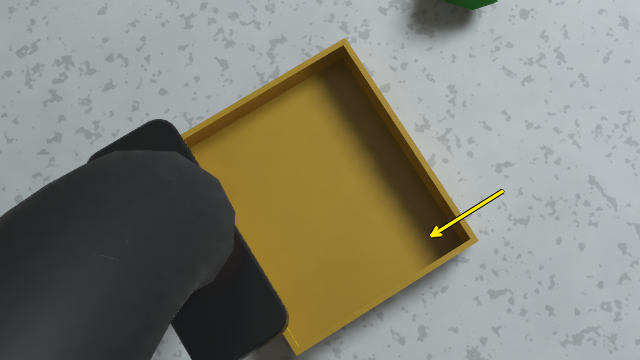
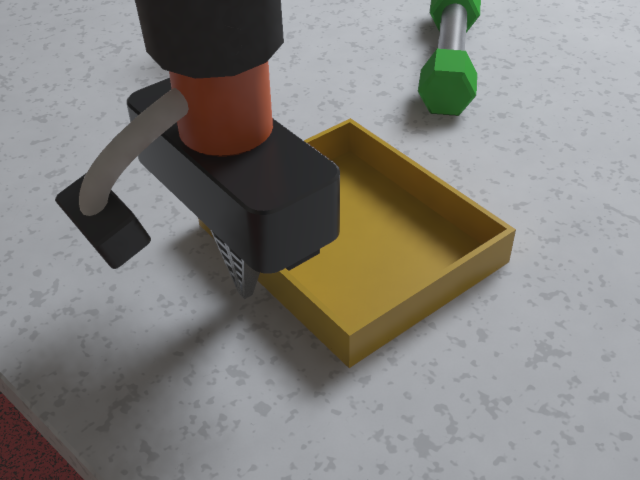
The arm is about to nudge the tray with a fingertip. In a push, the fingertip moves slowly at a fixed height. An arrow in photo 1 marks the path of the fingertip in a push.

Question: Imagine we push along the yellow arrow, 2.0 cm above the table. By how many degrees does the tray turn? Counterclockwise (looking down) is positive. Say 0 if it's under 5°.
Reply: -9
